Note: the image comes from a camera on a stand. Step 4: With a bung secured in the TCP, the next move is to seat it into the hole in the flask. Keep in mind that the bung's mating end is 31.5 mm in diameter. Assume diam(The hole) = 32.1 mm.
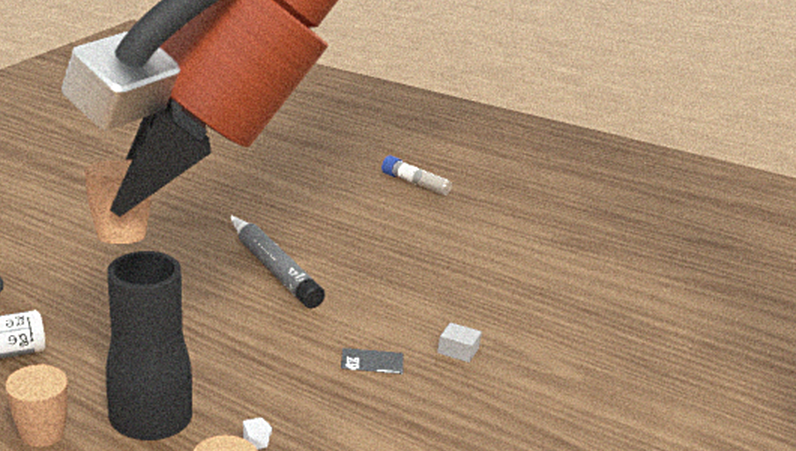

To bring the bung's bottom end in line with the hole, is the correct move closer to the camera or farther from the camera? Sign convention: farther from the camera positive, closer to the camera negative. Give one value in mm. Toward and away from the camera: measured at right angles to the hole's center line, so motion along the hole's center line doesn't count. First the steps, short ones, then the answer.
Bottom at (121, 236), hole at (144, 268)
Gap along the axis ≈ 21.7 mm
Pushed straight in, it lands at (123, 273)
Its miss has a component of 3.4 px closer to the camera
Scale that way ≈ 0.97 px/mm
Offset = 3.4 / 0.97 = 3.5 mm
So: 3.5

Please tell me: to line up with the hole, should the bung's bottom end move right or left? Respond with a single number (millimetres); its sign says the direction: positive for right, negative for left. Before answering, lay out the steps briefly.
Bottom at (121, 236), hole at (144, 268)
Gap along the axis ≈ 21.7 mm
Pushed straight in, it lands at (123, 273)
Its miss has a component of 20.5 px left
Scale that way ≈ 1.92 px/mm
Offset = 20.5 / 1.92 = 10.7 mm
So: 10.7

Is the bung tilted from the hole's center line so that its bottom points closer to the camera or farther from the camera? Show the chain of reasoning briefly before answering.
Bottom at (121, 236)
30 mm back along its center line: (118, 178)
If it were straight, that would be at (118, 182)
The difference has a component of 4.9 px farther from the camera
At about 0.88 px/mm, that's 4.9 / 0.88 = 5.6 mm
Its tail end leans asin(5.6 / 30) = 11° that way, so its bottom points closer to the camera
So: closer
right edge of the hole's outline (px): (174, 267)
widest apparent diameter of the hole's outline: 61 px
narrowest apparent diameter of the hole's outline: 31 px
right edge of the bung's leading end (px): (145, 235)
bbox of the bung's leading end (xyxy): [97, 229, 145, 243]
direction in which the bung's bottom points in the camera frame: [0.03, 0.92, 0.40]
